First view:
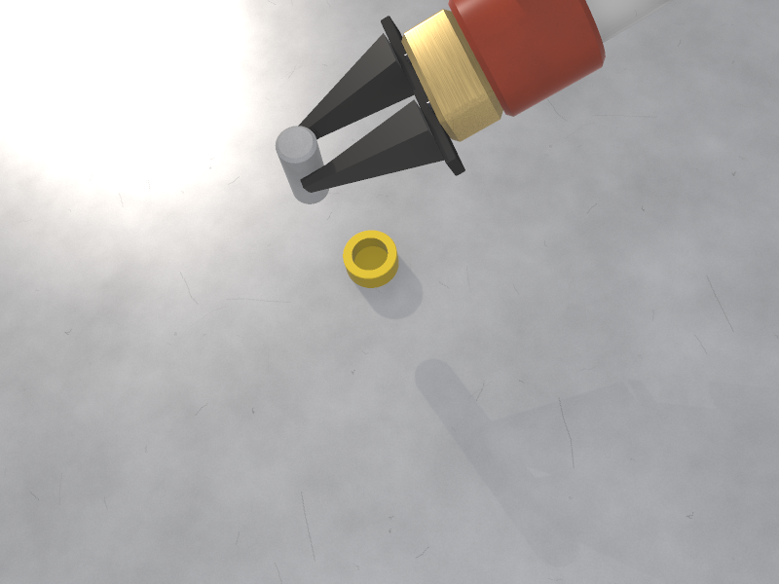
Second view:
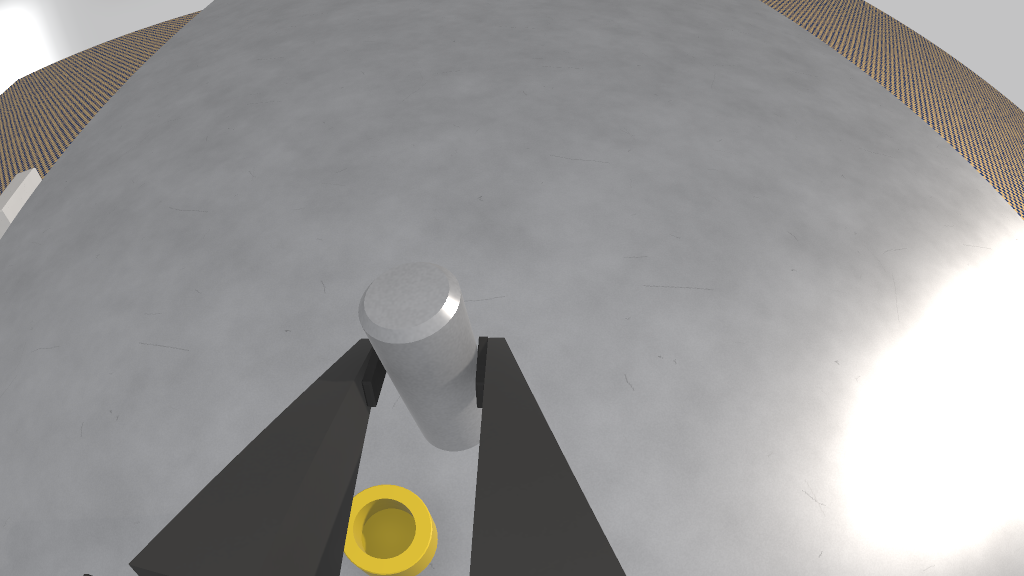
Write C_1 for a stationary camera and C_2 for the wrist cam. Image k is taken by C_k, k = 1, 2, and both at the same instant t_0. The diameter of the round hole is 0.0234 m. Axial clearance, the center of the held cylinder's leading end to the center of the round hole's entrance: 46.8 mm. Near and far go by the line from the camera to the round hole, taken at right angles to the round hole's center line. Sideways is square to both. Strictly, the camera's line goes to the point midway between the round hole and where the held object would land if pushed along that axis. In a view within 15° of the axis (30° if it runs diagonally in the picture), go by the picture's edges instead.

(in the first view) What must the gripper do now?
Tilt the held cylinder's tail end 6.1° farther from the camera, pivoting on its bottom. Shift the held cylinder 22.4 mm right and 29.6 mm closer to the camera. Then guide it straight in.
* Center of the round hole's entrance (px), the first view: (369, 253)
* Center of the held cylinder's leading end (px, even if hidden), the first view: (311, 188)
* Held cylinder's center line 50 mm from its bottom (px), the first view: (297, 147)
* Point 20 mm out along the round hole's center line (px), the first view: (365, 239)
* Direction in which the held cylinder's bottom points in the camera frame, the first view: [0.05, 0.31, 0.95]
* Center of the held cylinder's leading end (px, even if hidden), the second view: (458, 419)
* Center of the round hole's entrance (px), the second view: (384, 528)
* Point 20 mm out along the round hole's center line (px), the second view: (370, 511)
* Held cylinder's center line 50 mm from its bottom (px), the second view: (412, 311)
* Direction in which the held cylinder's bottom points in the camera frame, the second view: [0.11, 0.66, 0.74]
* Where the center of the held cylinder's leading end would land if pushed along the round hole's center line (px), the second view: (470, 477)
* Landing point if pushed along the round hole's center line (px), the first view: (324, 225)
